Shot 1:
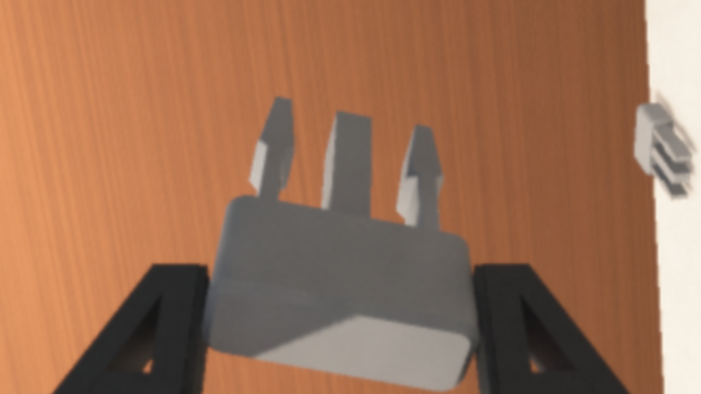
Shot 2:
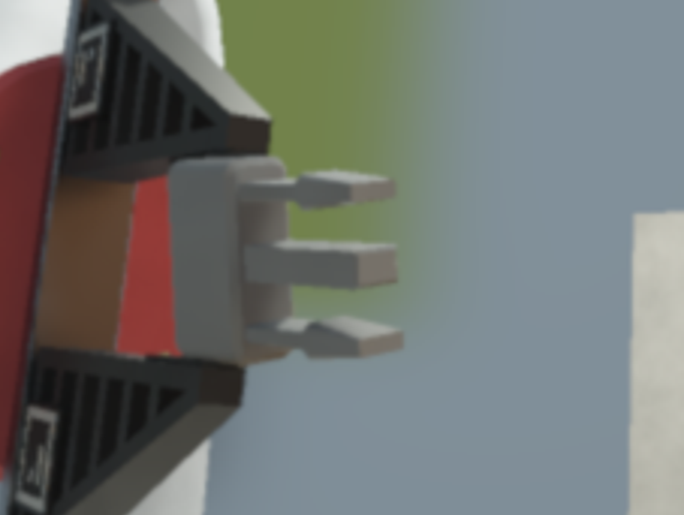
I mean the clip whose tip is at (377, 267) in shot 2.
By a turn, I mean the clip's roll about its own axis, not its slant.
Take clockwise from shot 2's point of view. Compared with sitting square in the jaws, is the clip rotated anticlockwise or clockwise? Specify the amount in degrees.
12° anticlockwise

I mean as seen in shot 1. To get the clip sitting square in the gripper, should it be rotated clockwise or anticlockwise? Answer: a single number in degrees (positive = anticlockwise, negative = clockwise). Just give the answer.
+12

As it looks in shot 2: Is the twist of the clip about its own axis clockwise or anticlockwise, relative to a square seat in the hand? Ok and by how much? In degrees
12° anticlockwise

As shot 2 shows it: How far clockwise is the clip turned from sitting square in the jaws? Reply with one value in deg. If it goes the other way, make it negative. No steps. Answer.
-12

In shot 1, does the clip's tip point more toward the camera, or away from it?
Away
